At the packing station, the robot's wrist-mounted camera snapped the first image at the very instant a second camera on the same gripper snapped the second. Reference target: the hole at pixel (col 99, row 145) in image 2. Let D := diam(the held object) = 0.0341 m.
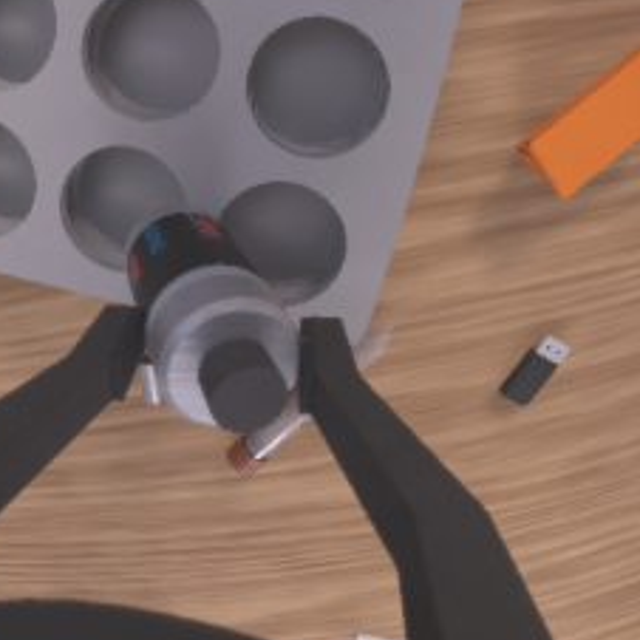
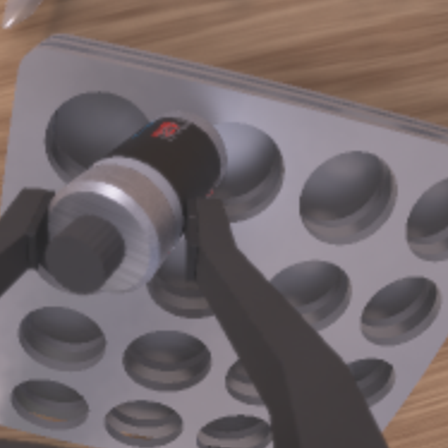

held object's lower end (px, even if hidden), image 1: [176, 252]
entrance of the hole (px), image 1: [279, 246]
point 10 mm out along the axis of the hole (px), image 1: [279, 258]
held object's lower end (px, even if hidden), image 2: [184, 153]
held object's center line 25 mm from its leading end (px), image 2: [160, 178]
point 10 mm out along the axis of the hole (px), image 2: [96, 155]
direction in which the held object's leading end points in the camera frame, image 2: [0.41, -0.29, 0.86]
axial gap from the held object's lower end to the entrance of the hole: 0.6 cm
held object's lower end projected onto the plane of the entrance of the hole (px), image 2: [184, 146]
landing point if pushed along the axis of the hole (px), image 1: [179, 245]
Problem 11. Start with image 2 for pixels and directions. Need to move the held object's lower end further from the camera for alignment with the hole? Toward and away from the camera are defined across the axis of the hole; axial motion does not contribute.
yes
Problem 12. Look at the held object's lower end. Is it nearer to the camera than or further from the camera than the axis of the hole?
nearer
